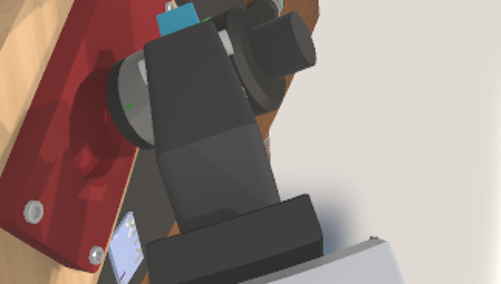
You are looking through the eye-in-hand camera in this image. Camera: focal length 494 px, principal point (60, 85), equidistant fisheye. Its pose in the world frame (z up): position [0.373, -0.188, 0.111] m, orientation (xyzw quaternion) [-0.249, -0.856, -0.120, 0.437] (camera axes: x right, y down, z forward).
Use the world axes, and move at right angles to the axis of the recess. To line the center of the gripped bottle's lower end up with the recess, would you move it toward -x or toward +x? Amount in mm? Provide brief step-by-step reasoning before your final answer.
Move toward the bottom of the picture ≈ 6.9 mm, along [0.59, 0.81, 0.00]
Move away from the viewer ≈ -8.0 mm, along [-0.81, 0.59, 0.00]
x: 6.9 × 0.59 + -8.0 × -0.81 = 10.6 mm
=> 10.6 mm +x
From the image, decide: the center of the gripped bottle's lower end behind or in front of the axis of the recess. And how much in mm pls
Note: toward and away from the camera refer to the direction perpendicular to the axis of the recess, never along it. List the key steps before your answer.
Leading end at (134, 105), recess at (103, 127)
Gap along the axis ≈ 6.3 mm
Pushed straight in, it lands at (116, 105)
Its miss has a component of 13.2 px away from the viewer
Scale that way ≈ 1.64 px/mm
Offset = 13.2 / 1.64 = 8.0 mm
=> 8.0 mm behind
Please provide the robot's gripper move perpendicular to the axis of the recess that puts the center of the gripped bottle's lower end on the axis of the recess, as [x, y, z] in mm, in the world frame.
[10.6, 0.9, 0.0]
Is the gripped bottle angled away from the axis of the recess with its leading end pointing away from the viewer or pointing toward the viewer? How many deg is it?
12 deg away
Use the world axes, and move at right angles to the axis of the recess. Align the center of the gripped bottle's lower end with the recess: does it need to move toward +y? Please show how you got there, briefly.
Move toward the bottom of the picture ≈ 6.9 mm, along [0.59, 0.81, 0.00]
Move away from the viewer ≈ -8.0 mm, along [-0.81, 0.59, 0.00]
y: 6.9 × 0.81 + -8.0 × 0.59 = 0.9 mm
=> yes
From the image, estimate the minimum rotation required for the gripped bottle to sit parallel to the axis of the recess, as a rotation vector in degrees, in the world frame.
[-21, 1, 0]
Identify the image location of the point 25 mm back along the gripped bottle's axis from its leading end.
(201, 79)
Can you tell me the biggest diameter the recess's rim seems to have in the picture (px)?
105
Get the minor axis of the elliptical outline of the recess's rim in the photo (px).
54
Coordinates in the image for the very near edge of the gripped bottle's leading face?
(107, 106)
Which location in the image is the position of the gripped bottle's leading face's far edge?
(158, 104)
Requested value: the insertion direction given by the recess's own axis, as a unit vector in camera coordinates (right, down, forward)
[-0.81, 0.01, 0.59]
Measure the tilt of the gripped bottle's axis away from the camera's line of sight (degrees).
53
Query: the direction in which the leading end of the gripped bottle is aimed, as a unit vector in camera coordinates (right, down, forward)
[-0.65, 0.31, 0.69]
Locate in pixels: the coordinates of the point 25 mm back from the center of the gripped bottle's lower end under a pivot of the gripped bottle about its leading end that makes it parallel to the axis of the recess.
(211, 106)
